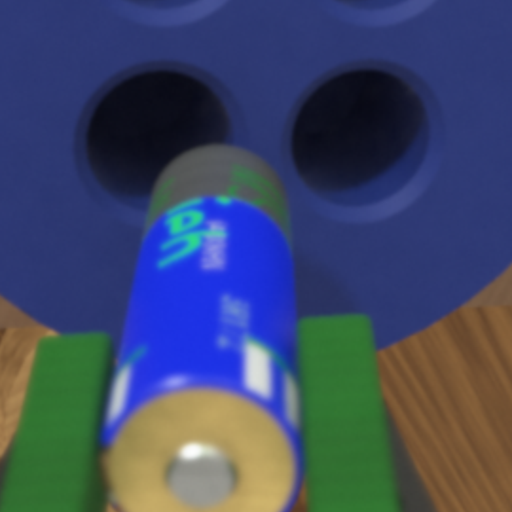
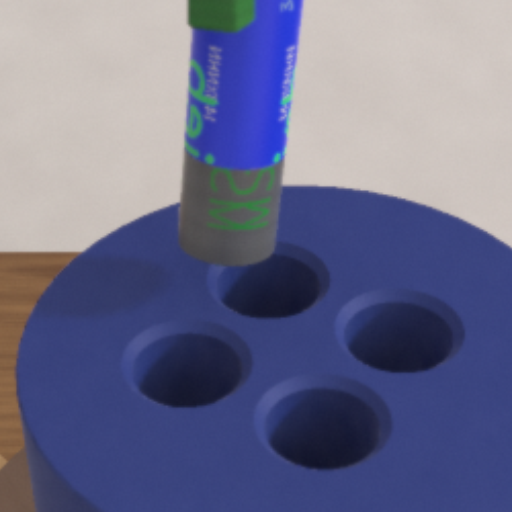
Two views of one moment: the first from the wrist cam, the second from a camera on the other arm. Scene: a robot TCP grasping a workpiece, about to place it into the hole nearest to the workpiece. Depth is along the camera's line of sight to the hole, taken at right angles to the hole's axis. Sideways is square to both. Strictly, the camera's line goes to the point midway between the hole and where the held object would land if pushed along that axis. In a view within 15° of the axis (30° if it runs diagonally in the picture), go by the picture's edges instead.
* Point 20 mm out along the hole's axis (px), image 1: (189, 212)
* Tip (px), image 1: (219, 210)

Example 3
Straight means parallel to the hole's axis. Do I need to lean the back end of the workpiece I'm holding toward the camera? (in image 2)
Yes.

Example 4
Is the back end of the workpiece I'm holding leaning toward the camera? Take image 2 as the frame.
No.
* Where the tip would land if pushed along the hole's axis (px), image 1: (207, 184)
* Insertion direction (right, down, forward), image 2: [0.03, 0.69, 0.73]
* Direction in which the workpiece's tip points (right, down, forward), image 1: [-0.02, -0.42, 0.91]
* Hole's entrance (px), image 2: (268, 278)
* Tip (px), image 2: (226, 244)
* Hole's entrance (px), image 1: (162, 147)
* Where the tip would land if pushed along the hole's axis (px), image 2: (226, 286)
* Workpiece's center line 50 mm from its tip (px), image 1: (201, 470)

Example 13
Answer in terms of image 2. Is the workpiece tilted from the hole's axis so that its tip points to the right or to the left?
Left

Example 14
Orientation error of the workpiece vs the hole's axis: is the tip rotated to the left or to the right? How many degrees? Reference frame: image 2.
Left, 5 degrees
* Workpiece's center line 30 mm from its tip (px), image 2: (244, 42)

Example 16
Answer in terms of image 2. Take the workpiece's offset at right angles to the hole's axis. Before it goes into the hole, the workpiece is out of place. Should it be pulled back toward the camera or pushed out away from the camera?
Pushed out

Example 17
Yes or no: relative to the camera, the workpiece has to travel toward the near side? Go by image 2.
No
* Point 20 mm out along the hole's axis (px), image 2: (270, 166)
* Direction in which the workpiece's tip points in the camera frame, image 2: [-0.06, 0.80, 0.60]

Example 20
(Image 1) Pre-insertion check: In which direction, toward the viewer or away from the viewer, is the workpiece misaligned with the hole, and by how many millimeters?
Away from the viewer, 6.0 mm

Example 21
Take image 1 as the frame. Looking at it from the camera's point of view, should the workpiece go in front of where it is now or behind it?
front
